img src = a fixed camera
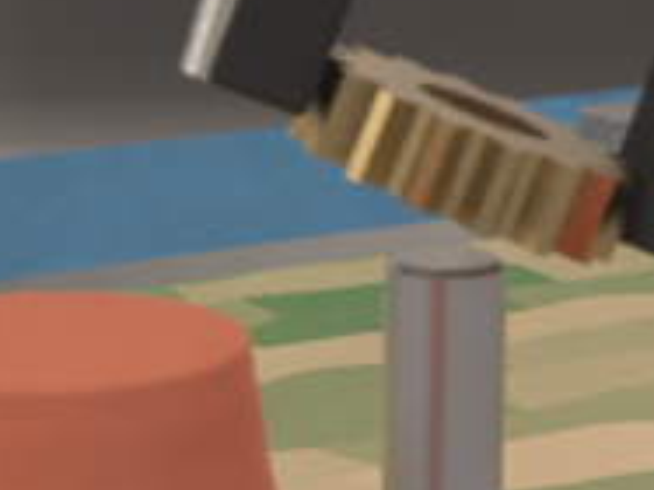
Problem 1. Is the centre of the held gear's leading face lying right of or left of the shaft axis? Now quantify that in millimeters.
Right, 0.3 mm
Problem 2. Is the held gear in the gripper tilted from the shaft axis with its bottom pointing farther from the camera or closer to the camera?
Closer
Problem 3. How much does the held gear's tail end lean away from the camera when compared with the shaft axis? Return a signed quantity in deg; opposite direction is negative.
1.6
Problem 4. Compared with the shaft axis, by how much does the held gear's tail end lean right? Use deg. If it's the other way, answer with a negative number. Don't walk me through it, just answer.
21.3
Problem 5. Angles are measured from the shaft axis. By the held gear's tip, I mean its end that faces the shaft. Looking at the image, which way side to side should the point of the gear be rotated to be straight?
Right
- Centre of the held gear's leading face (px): (449, 193)
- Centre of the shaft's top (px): (445, 257)
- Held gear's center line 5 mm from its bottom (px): (472, 138)
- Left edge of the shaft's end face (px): (392, 256)
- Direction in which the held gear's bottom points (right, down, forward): [-0.38, 0.92, 0.07]
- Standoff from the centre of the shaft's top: 5.5 mm
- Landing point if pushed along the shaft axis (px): (449, 257)
